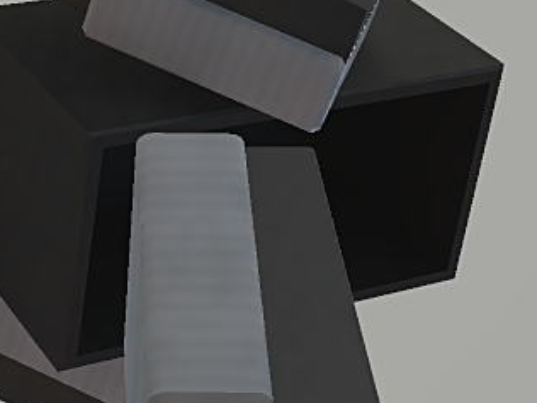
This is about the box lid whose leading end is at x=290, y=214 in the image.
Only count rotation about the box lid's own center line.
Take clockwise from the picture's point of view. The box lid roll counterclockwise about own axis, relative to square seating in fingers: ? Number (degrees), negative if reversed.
7

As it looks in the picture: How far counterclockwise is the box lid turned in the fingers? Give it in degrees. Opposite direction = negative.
7

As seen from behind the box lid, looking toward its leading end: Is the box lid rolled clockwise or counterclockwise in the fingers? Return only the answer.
clockwise
